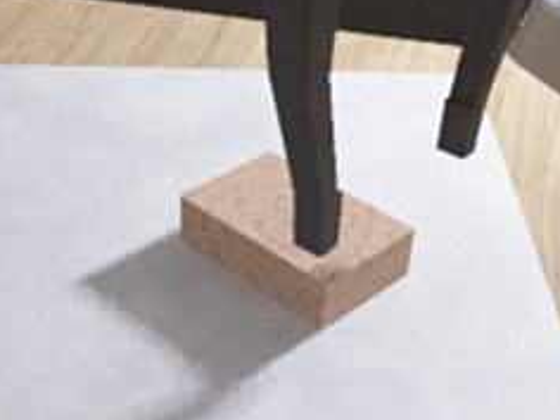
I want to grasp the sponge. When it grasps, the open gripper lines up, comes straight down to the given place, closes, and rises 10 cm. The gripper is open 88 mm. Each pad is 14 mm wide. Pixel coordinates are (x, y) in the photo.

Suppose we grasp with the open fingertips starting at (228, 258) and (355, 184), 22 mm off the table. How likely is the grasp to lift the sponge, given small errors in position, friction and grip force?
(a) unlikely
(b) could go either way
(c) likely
c
